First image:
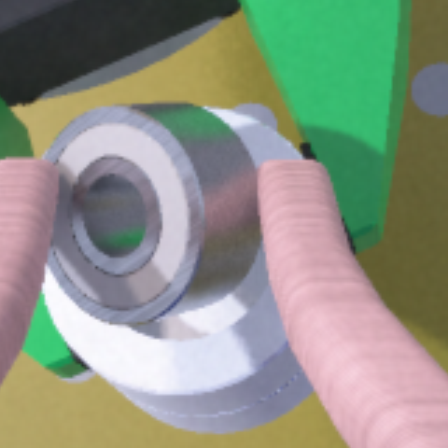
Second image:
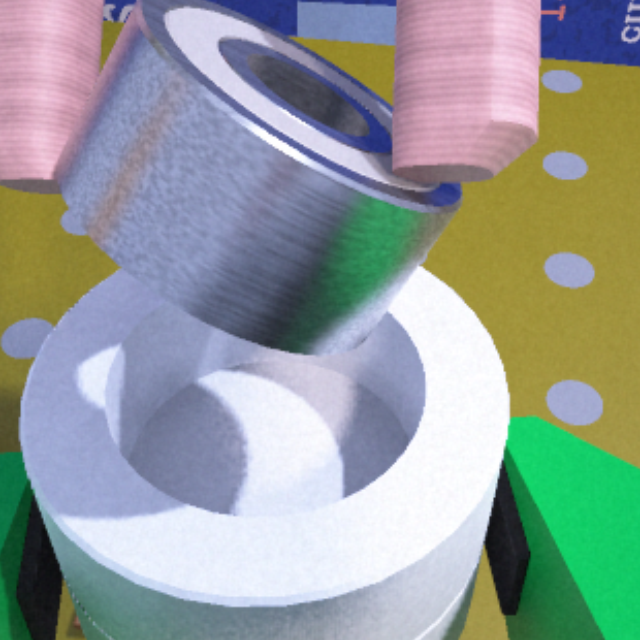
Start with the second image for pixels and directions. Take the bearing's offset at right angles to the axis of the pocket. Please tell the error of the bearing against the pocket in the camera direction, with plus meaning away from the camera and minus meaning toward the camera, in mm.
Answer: +1.0 mm

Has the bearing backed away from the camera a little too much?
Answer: Yes

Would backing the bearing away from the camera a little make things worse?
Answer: Yes

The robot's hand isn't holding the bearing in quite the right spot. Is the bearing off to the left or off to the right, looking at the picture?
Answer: It's off to the left.

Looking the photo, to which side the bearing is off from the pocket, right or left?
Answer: Left

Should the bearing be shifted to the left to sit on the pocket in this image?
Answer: No

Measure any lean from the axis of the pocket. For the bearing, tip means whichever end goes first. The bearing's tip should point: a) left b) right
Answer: b

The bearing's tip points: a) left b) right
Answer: a

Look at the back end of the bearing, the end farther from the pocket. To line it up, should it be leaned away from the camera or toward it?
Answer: Toward it

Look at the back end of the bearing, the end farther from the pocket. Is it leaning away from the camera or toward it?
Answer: Away

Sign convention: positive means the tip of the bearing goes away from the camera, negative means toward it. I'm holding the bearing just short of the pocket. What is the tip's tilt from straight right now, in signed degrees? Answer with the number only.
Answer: -13
